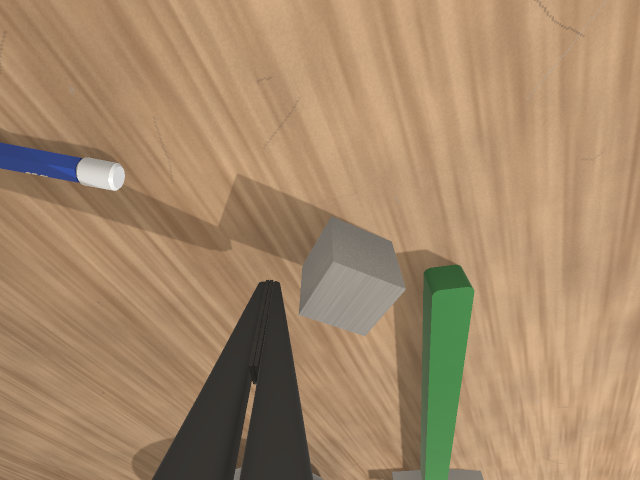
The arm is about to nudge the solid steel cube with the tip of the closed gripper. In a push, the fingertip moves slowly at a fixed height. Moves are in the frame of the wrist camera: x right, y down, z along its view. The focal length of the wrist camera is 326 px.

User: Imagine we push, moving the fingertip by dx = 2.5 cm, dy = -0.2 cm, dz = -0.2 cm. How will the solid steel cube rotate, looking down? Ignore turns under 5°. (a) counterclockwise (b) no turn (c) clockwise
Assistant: a

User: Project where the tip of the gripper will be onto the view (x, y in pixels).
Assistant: (330, 283)
